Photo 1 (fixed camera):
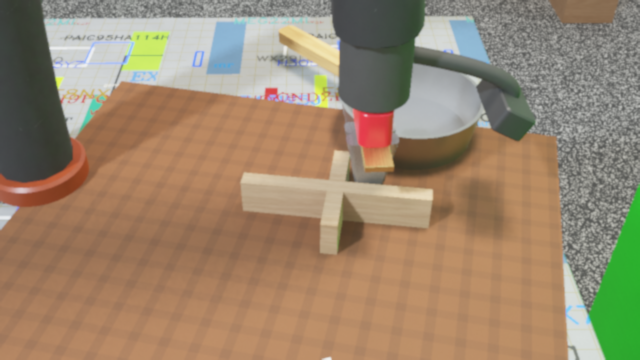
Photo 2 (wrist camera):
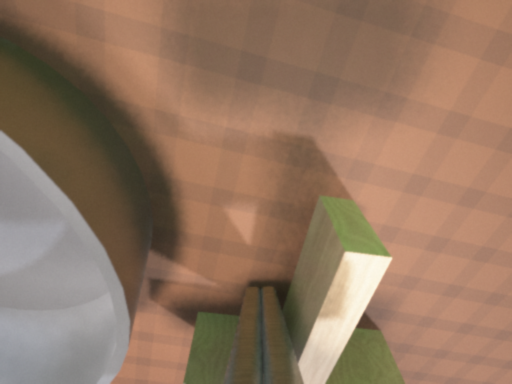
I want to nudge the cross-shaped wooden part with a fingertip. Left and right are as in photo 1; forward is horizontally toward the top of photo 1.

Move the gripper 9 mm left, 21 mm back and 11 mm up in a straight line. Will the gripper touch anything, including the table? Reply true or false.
true
